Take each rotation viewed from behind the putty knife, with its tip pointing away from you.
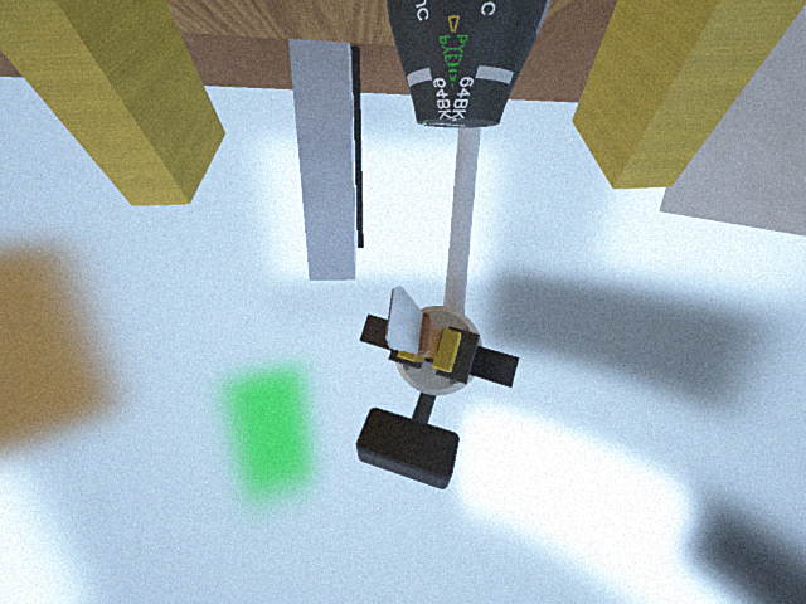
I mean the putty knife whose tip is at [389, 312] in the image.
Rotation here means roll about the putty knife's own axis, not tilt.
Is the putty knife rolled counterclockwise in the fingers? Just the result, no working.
no
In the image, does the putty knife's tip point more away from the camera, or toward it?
toward
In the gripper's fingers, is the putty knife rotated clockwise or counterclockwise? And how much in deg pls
clockwise, 9 degrees
